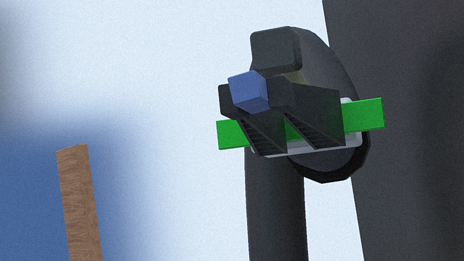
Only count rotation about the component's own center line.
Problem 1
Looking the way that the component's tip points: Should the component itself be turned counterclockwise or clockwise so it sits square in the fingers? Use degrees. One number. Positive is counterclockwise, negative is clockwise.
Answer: 8
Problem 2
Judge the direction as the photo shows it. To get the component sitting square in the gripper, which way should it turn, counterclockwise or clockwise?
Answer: Clockwise
